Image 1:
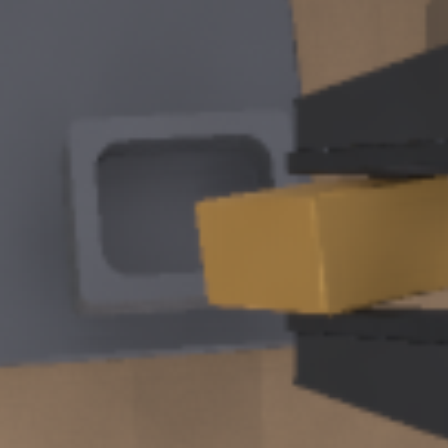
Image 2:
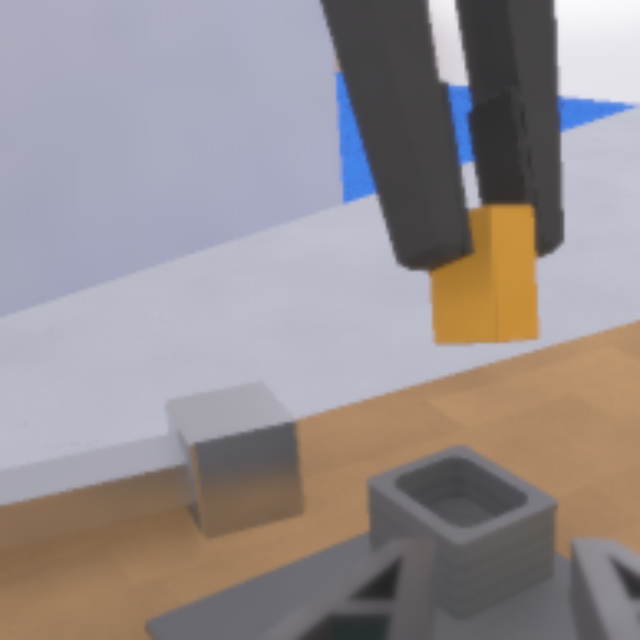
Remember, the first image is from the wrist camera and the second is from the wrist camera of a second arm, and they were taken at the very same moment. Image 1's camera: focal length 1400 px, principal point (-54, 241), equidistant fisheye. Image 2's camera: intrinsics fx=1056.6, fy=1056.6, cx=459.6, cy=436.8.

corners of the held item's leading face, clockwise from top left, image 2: (432, 344), (475, 340), (541, 339), (498, 343)
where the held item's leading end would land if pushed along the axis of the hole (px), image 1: (224, 275)
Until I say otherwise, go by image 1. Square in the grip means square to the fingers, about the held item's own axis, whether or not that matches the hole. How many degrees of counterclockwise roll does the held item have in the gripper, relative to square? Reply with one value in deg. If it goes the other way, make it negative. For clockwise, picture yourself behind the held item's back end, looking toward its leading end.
9
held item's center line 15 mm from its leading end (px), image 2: (481, 265)
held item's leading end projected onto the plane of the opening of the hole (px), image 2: (486, 467)
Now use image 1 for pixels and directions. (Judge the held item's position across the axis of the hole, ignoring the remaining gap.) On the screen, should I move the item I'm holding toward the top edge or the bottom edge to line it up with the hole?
top
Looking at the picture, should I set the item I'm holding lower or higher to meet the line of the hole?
higher
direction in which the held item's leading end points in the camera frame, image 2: [0.06, 0.99, 0.12]
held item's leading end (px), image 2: (486, 342)
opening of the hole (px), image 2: (460, 490)
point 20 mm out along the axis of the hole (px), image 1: (213, 173)
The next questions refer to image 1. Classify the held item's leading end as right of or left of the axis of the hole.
right
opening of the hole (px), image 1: (188, 204)
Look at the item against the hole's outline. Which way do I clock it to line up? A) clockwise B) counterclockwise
A
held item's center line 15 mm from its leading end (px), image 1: (336, 242)
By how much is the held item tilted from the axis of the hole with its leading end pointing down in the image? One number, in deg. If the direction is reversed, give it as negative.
-9
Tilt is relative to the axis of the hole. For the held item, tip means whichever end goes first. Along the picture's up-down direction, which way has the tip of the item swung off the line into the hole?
Upward
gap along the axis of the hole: 28 mm
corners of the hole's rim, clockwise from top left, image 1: (92, 141), (268, 132), (282, 266), (103, 277)
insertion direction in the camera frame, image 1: [0.01, 0.16, 0.99]
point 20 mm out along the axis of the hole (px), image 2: (459, 400)
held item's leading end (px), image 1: (267, 242)
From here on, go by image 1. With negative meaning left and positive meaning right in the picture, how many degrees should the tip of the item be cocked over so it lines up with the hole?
18°
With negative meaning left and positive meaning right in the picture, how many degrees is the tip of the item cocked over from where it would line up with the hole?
-18°
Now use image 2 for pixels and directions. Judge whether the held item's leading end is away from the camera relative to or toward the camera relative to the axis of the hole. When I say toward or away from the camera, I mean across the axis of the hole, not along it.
away
